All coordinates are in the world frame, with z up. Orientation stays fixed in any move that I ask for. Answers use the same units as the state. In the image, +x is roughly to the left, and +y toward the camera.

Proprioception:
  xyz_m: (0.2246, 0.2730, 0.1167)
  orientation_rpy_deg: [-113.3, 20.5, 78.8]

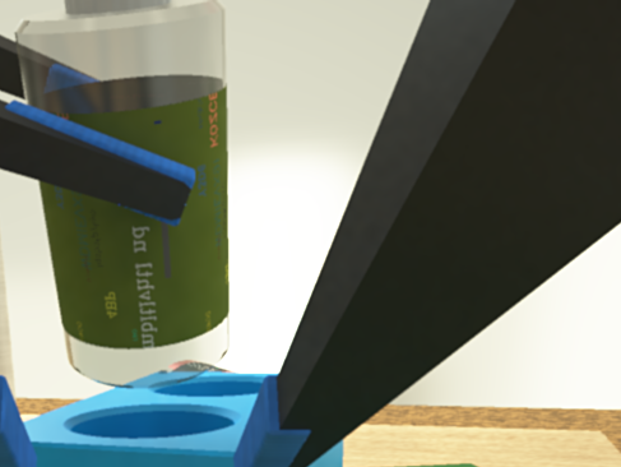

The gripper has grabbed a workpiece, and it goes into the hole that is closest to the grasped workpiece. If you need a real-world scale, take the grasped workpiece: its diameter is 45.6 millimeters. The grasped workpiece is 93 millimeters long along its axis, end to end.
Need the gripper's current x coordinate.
0.2246

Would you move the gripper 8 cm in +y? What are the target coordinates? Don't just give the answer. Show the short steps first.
Now at (0.2246, 0.2730, 0.1167)
Move by (0.0000, 0.0800, 0.0000)
x: 0.2246 + 0.0000 = 0.2246
y: 0.2730 + 0.0800 = 0.3530
z: 0.1167 + 0.0000 = 0.1167
So: (0.2246, 0.3530, 0.1167)
